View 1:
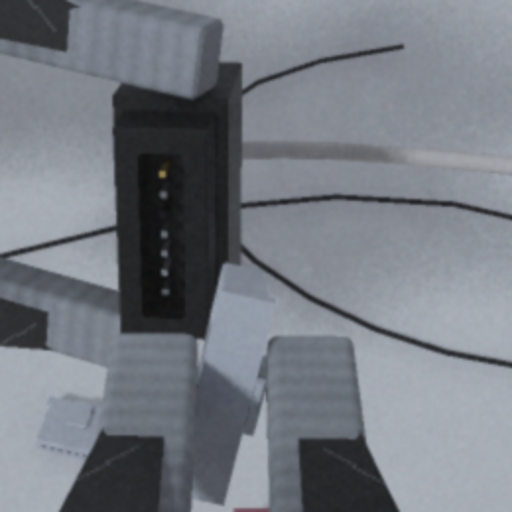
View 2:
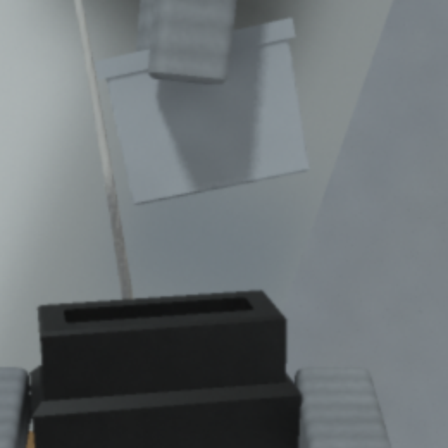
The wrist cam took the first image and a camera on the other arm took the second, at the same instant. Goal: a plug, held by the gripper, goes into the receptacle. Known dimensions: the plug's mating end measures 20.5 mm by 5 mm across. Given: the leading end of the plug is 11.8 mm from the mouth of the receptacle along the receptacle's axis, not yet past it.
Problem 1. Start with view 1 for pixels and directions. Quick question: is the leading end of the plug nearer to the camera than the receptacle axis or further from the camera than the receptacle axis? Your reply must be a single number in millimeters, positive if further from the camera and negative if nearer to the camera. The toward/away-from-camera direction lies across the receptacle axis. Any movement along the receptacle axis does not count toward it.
6.2
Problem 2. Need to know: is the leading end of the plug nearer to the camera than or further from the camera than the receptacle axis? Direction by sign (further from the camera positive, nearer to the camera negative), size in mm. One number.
6.2
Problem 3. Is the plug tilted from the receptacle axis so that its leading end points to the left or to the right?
Left
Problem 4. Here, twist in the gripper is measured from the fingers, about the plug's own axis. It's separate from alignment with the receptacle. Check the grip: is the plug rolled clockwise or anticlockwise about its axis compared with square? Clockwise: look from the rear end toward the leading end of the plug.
Clockwise
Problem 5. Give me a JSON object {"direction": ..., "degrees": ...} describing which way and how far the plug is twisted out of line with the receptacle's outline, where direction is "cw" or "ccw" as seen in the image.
{"direction": "cw", "degrees": 13}
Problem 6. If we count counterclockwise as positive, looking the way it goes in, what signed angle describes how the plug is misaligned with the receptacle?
-13°
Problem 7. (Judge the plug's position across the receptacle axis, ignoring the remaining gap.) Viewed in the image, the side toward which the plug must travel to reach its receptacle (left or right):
Left
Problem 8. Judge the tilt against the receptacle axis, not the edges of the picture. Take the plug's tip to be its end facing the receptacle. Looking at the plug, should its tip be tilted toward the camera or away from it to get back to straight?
toward
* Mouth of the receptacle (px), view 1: [162, 238]
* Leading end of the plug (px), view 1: [224, 353]
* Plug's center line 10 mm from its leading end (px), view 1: [223, 381]
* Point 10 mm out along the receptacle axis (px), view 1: [149, 270]
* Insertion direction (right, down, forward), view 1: [0.10, -0.43, 0.90]
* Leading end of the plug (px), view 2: [221, 186]
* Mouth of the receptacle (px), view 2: [158, 309]
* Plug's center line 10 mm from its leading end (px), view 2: [204, 98]
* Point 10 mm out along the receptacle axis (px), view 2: [154, 220]
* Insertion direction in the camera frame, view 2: [0.03, 0.93, 0.36]
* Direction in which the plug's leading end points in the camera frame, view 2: [0.21, 0.93, 0.29]
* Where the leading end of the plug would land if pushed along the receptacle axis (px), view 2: [222, 284]
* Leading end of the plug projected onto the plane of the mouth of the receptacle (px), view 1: [233, 310]
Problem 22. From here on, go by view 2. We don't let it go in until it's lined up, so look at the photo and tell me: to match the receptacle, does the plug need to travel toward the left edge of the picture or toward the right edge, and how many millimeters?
Toward the left edge, 7.5 mm
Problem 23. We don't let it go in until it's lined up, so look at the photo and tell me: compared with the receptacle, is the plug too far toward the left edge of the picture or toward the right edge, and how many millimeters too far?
Toward the right edge, 7.5 mm
